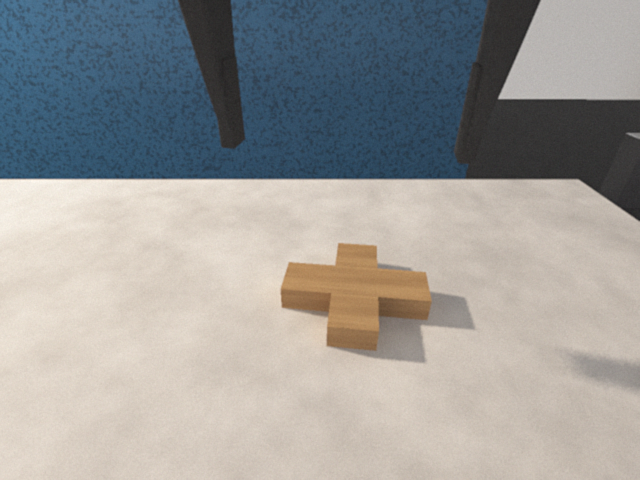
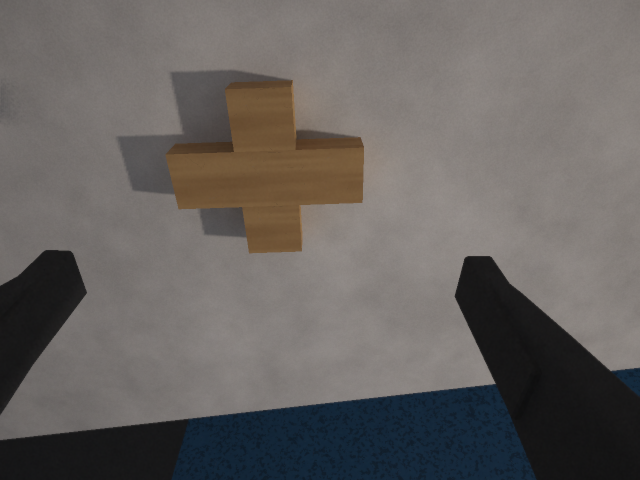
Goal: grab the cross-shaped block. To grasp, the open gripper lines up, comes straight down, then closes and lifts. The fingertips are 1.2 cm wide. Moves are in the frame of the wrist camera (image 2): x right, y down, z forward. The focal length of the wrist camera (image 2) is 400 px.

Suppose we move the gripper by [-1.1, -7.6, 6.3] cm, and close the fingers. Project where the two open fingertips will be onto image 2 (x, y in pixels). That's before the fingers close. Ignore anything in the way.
[143, 85] and [385, 91]

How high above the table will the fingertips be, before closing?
1.0 cm

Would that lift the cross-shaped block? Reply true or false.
true
